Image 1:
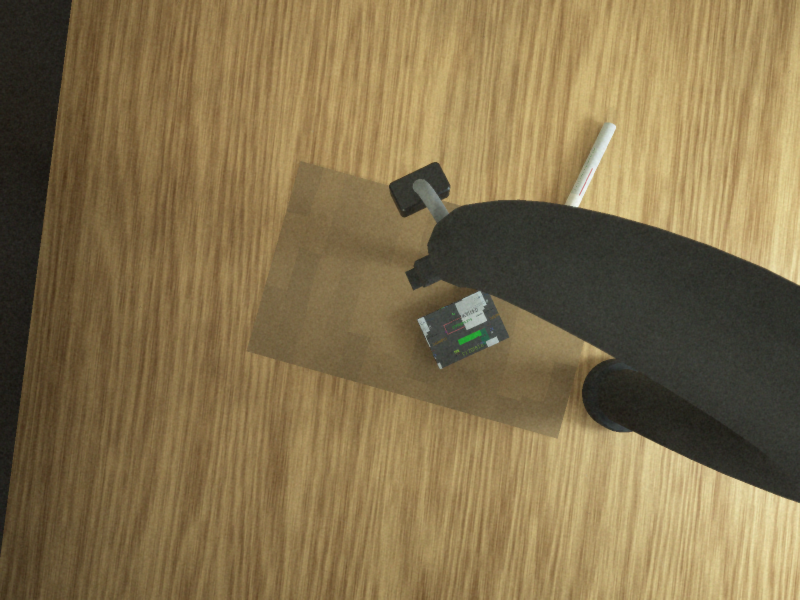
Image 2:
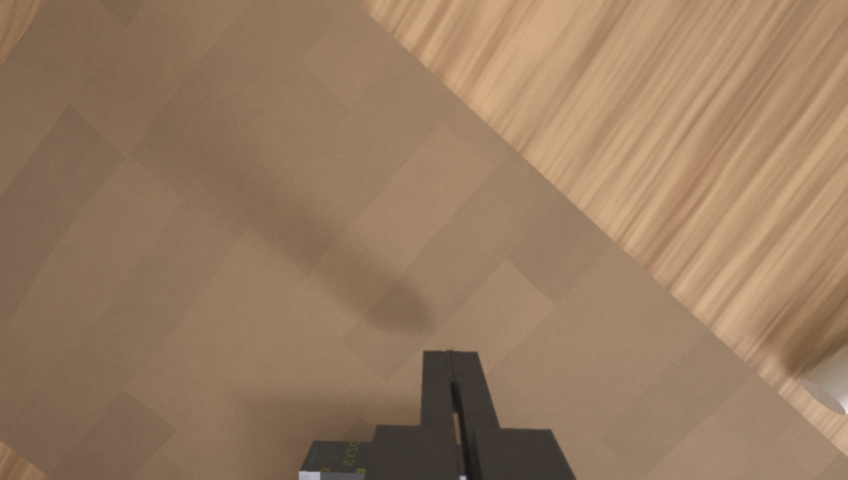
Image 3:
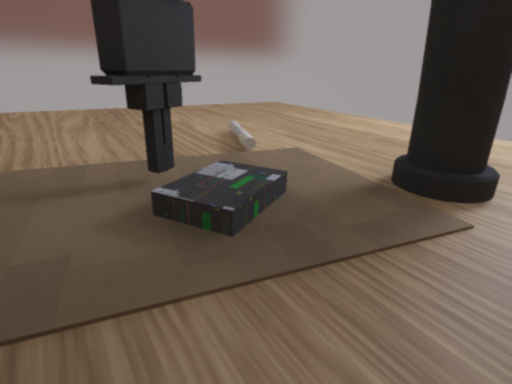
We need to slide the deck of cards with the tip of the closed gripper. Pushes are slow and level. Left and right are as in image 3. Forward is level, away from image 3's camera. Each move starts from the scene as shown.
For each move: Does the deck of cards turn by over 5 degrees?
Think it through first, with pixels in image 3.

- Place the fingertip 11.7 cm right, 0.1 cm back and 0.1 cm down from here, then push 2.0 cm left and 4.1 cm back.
Center of mass: (226, 191)
Path: (287, 174) to (266, 189)
Looking along the push, its line passes 2.8 cm left of the center of mass.
Pushing on the left turns it clockwise.
Answer: Yes

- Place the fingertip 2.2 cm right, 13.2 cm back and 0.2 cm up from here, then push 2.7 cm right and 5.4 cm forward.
Center of mass: (226, 191)
Path: (136, 239) to (200, 201)
The line of the push goes through the center of mass.
That leaves almost no lever to turn it.
Answer: No

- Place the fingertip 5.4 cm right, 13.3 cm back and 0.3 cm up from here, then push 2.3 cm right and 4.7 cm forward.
Center of mass: (226, 191)
Path: (194, 239) to (240, 205)
Looking along the push, its line passes 3.0 cm right of the center of mass.
Pushing on the right turns it counterclockwise.
Answer: Yes

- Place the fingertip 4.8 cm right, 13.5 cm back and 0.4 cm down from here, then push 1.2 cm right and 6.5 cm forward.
Center of mass: (226, 191)
Path: (182, 252) to (217, 205)
The line of the push goes through the center of mass.
That leaves almost no lever to turn it.
Answer: No

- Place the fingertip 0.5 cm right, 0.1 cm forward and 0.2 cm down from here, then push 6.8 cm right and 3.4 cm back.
Center of mass: (226, 191)
Path: (167, 171) to (238, 186)
Looking along the push, its line passes 1.6 cm left of the center of mass.
Pushing on the left turns it clockwise.
Answer: Yes
